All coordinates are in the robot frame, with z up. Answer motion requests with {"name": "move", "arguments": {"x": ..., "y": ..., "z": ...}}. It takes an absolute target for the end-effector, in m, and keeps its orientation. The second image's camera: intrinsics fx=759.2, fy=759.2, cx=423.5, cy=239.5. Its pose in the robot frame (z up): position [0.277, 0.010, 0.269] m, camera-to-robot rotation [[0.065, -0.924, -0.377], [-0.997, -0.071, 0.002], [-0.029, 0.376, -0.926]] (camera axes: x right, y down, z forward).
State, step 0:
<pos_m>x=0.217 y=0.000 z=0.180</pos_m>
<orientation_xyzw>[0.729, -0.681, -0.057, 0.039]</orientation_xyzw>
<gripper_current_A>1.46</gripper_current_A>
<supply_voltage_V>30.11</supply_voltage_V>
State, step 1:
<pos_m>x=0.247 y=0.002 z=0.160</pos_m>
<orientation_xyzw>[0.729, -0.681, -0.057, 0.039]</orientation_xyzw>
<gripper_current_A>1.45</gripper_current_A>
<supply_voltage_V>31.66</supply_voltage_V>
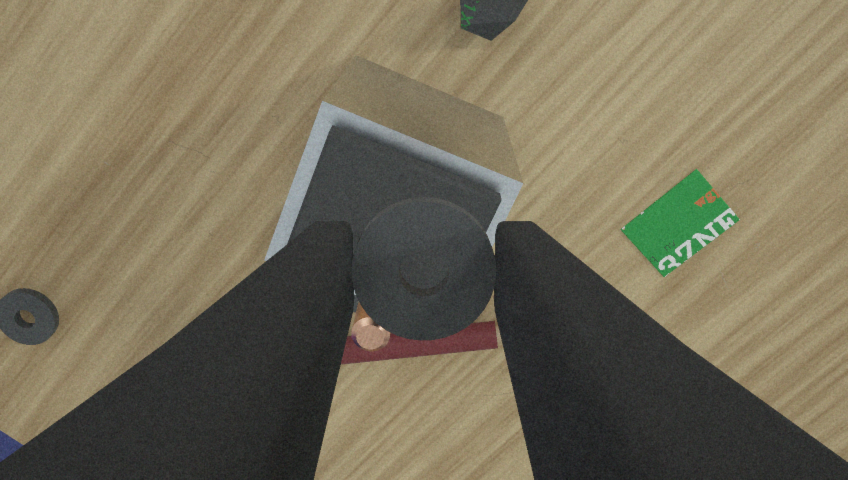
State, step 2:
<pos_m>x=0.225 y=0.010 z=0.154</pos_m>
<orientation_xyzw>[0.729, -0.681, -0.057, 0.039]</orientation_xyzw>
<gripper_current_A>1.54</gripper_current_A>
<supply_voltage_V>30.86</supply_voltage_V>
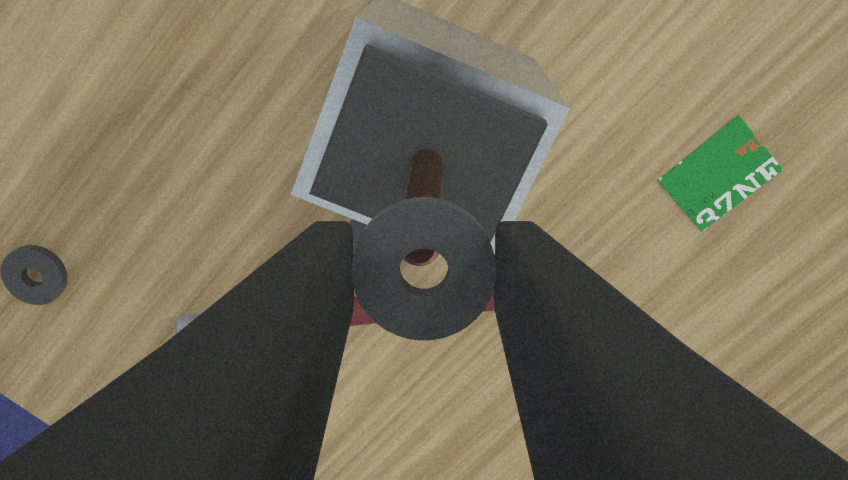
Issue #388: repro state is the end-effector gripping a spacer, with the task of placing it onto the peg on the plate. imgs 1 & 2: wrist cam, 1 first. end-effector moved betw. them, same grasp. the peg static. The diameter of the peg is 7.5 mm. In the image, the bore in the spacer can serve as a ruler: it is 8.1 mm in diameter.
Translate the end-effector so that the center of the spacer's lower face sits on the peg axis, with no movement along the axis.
{"name": "move", "arguments": {"x": 0.225, "y": 0.011, "z": 0.154}}
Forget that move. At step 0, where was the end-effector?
x=0.217 y=0.000 z=0.180
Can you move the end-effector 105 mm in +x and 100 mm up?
{"name": "move", "arguments": {"x": 0.330, "y": 0.010, "z": 0.254}}
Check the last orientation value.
[0.729, -0.681, -0.057, 0.039]
